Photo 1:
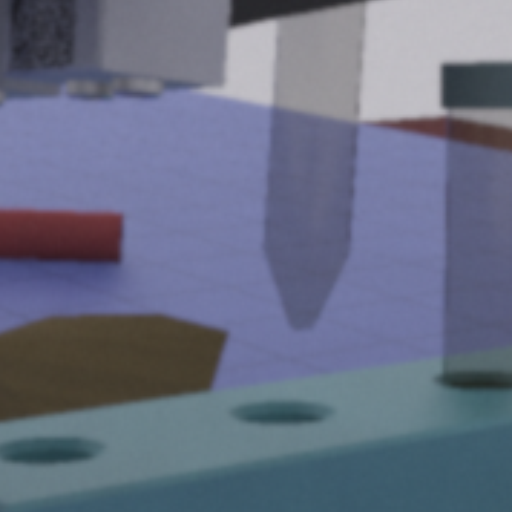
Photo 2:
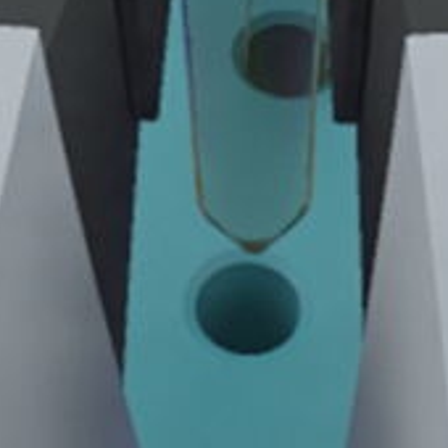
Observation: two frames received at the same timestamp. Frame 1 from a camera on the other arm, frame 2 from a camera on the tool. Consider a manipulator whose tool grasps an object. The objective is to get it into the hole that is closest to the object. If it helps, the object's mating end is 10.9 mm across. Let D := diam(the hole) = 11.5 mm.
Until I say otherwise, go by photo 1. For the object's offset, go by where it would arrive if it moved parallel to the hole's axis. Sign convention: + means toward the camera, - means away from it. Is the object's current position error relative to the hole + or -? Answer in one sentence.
The error is -.
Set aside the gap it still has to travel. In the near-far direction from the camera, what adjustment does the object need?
Move it nearer the camera.
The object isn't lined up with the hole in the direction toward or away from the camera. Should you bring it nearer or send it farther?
Nearer
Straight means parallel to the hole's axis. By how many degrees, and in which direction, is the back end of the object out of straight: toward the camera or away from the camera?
8°, away from the camera
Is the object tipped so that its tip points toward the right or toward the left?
Its tip points toward the left.
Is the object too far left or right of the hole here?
right
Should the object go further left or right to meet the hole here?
left
